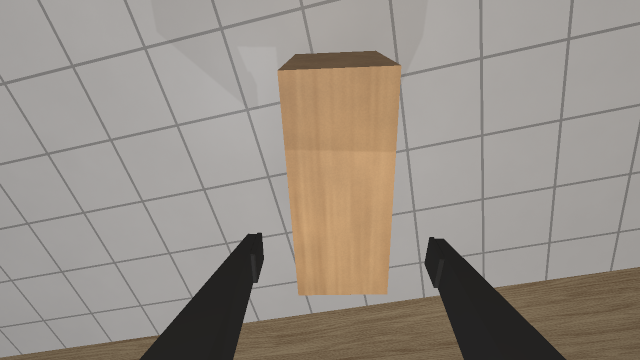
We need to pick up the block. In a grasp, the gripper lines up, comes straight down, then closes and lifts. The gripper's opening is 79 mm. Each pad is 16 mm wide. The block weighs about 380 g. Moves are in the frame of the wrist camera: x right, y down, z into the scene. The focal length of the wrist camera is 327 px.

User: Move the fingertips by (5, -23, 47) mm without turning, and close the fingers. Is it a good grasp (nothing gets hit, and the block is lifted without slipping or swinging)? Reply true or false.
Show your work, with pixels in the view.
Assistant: Open fingertips: (284, 194) and (410, 197)
Their height above the table: 58 mm
Way in: clear.
The fingers overlap it by 29 mm from their tips.
Width at the pads: 55 mm
Once gripped, the pads press on it head-on.
Weight: about 380 g
Center of mass: (338, 167), 13 mm horizontally from the middle of where it's gripped
The pads can hold that.
Answer: true
